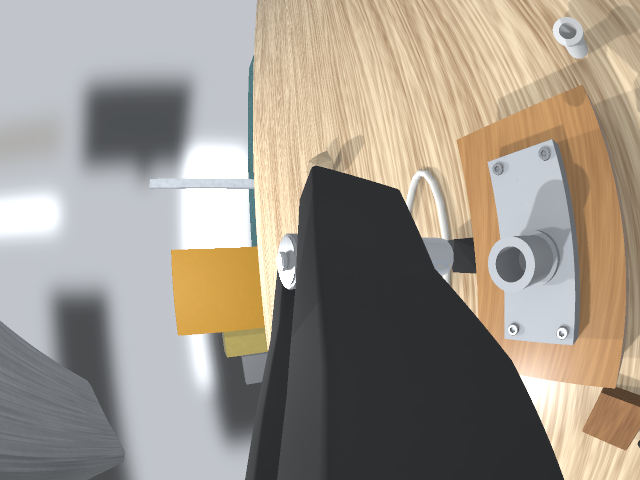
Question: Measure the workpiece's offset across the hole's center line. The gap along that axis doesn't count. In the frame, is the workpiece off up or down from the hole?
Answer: up
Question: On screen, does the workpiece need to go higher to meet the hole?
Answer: No
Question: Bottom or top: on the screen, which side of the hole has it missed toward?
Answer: top
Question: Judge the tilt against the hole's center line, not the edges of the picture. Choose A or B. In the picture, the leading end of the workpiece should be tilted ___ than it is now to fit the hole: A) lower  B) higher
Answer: B
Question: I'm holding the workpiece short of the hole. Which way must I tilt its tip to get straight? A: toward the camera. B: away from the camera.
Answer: A
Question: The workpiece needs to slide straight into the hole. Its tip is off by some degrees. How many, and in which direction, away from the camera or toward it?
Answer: 2 degrees, away from the camera.
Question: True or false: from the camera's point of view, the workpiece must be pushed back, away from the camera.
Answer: False
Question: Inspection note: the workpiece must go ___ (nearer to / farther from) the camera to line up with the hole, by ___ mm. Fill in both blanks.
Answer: Nearer to, 3.2 mm
